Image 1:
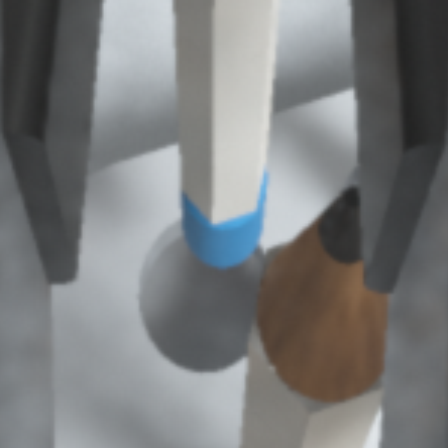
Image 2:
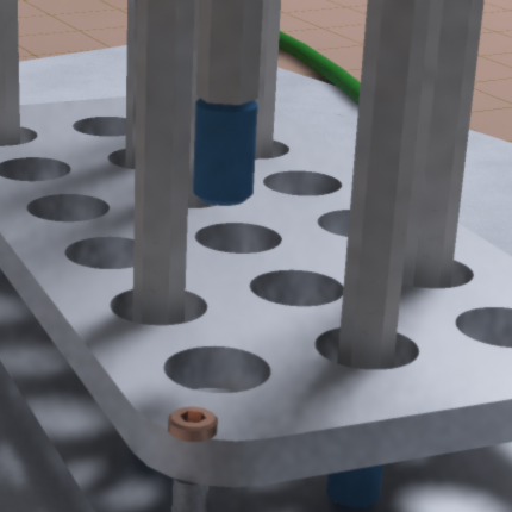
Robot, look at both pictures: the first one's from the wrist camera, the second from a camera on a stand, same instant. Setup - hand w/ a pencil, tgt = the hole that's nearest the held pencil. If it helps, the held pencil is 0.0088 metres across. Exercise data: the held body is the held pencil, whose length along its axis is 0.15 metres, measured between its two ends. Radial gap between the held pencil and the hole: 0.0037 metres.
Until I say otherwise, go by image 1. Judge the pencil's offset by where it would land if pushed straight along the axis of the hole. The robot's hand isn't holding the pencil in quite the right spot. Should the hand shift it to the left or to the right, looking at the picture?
It should shift it to the left.
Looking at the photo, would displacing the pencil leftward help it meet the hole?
Yes
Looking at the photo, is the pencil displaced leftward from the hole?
No
